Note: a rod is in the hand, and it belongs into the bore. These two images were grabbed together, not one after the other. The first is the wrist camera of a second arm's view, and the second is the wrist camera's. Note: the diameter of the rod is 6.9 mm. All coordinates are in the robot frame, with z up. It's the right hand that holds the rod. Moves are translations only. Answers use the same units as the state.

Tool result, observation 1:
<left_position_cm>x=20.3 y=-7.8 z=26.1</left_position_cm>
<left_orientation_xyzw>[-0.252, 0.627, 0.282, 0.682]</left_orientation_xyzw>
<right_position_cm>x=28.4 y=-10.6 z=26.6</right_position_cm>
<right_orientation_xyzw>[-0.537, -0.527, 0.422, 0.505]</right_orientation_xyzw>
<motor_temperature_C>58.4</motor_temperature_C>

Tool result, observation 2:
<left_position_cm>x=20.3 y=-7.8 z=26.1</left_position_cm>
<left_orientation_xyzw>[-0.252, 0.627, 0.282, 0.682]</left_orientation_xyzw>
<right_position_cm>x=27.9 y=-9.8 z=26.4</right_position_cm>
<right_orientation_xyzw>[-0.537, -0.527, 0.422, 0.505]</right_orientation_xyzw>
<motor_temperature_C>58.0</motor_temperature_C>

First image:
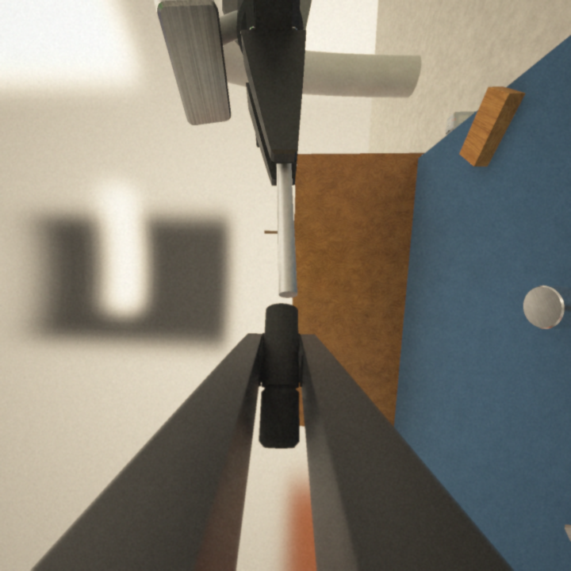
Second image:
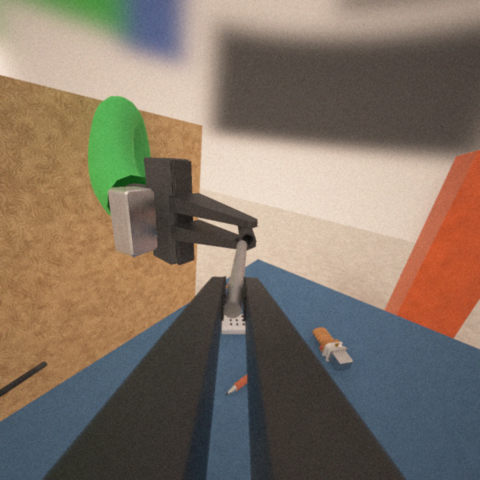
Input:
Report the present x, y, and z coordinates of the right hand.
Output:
x=27.9 y=-9.8 z=26.4
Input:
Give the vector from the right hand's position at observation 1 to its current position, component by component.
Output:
x=-0.5 y=0.8 z=-0.2
